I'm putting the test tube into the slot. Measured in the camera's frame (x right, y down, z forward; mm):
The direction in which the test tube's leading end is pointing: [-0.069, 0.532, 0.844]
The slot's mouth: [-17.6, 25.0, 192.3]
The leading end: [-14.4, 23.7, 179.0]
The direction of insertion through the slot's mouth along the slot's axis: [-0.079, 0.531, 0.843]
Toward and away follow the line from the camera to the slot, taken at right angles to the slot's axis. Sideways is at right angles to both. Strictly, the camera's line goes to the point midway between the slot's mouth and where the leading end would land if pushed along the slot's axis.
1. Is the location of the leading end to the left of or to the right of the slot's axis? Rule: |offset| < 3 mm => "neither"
neither

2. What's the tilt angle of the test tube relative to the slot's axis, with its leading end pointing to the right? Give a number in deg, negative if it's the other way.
1

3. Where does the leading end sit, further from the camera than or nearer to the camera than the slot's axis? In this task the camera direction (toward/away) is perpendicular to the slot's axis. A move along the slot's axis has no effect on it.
nearer
